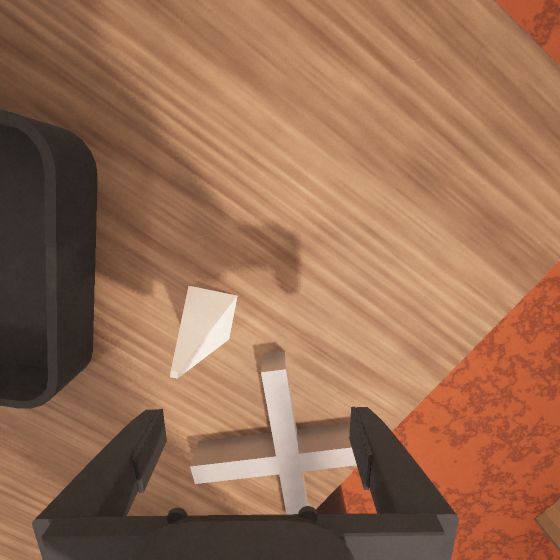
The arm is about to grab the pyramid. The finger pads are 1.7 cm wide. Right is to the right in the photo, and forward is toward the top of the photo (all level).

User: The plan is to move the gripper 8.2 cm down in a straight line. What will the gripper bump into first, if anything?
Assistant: The pyramid
